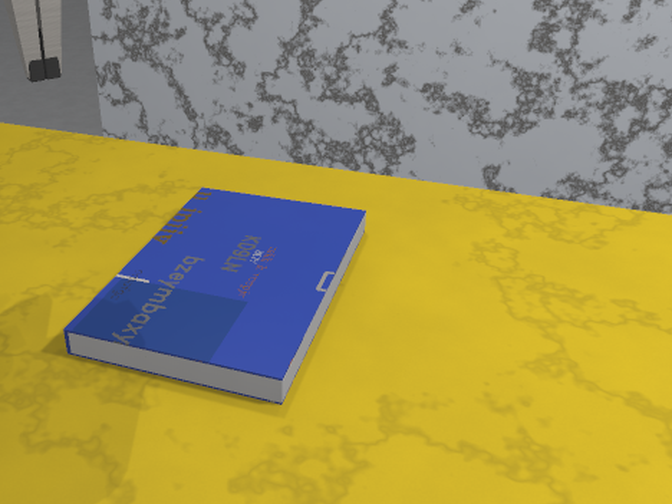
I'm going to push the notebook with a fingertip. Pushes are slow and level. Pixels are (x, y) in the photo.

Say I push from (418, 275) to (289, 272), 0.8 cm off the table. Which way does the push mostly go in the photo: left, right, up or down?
left

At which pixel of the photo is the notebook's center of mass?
(233, 274)

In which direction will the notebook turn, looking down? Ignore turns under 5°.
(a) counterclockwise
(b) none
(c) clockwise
b
